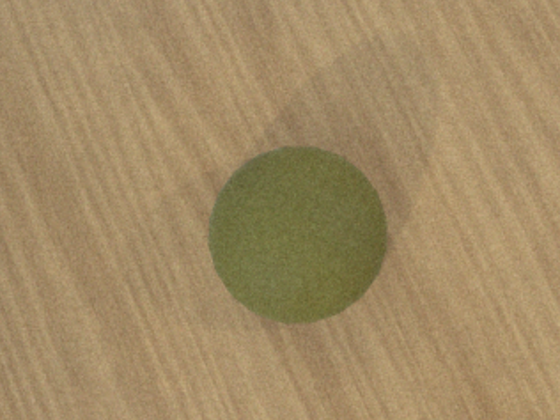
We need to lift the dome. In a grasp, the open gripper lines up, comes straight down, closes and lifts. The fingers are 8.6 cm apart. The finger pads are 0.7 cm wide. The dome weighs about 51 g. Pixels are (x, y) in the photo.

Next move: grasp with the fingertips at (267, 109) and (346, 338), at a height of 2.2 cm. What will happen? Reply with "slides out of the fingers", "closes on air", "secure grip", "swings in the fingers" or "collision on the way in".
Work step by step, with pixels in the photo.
Way in: clear.
The fingers overlap it by 1.2 cm from their tips.
They meet a corner or a slope.
That's too steep for friction to hold.
Answer: slides out of the fingers
